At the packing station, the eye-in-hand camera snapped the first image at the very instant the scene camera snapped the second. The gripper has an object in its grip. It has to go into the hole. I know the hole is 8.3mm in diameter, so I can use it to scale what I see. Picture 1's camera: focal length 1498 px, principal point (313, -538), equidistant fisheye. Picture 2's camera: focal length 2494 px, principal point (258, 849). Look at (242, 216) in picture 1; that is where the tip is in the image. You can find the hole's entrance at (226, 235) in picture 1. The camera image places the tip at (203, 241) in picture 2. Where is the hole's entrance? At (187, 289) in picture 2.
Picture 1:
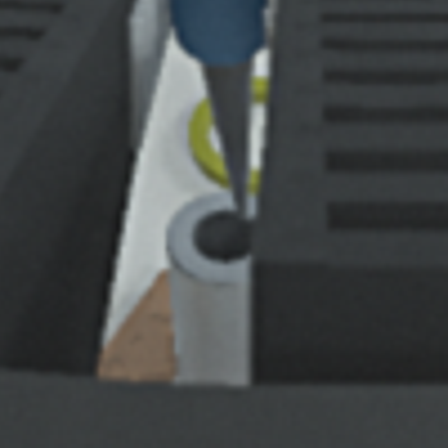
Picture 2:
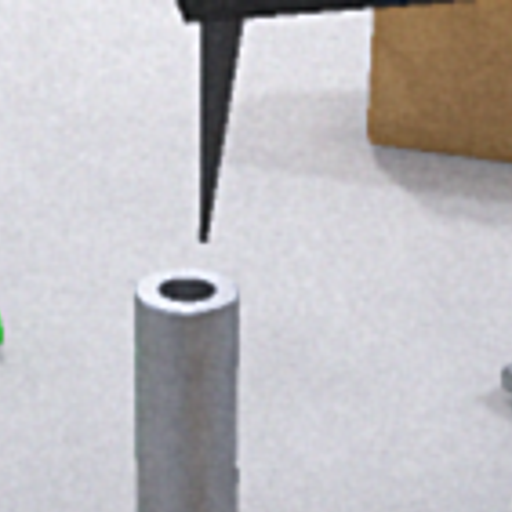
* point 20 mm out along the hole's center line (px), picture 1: (221, 132)
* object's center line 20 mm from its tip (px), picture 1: (232, 119)
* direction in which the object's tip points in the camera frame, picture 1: [0.02, 0.87, 0.49]
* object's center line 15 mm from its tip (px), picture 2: (212, 137)
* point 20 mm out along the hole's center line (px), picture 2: (187, 148)
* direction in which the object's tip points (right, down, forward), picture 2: [-0.09, 0.76, 0.65]
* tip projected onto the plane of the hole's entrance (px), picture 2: (202, 285)
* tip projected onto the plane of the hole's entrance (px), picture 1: (243, 246)
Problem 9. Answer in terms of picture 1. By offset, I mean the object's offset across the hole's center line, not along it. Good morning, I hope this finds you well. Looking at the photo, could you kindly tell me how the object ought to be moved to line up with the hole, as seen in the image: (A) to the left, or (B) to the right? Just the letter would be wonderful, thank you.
A
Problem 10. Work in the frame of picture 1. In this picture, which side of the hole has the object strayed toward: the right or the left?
It has strayed toward the right.
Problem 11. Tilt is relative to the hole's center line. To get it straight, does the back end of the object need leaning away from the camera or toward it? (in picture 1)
Away from the camera
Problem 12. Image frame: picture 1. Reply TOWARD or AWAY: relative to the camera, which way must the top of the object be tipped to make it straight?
AWAY
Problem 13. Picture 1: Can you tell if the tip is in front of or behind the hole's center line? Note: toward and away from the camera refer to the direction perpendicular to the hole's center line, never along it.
in front
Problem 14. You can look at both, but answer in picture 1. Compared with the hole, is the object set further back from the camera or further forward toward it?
Further forward
